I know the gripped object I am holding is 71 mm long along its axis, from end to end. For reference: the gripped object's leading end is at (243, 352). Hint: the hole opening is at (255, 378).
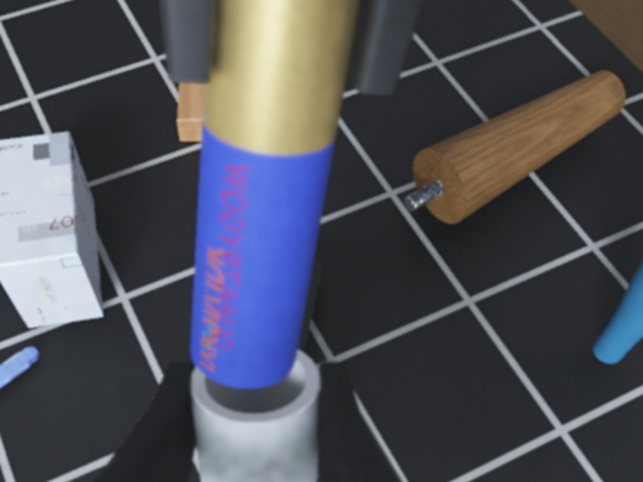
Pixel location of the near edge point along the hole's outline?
(257, 413)

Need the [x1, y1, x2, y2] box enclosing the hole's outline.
[204, 347, 306, 413]

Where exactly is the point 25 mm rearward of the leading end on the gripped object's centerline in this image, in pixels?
(255, 246)

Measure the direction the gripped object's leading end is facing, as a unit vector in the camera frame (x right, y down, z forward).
[-0.13, 0.75, 0.65]

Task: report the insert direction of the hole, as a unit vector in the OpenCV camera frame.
[0.00, 0.78, 0.63]

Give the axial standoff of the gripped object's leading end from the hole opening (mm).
11.8 mm

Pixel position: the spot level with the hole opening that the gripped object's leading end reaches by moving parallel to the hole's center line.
(245, 396)

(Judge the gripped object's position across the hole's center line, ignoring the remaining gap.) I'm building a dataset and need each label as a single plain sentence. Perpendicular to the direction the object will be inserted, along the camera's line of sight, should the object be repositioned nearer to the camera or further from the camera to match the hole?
It should be repositioned further from the camera.

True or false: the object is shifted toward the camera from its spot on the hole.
True

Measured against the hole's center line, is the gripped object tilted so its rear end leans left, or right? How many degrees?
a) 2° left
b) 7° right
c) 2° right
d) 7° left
b

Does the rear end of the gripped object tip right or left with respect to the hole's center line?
right

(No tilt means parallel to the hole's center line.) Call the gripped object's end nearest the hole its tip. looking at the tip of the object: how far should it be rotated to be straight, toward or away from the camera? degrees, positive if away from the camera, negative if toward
-2°

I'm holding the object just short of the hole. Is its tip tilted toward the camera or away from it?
Away from the camera.
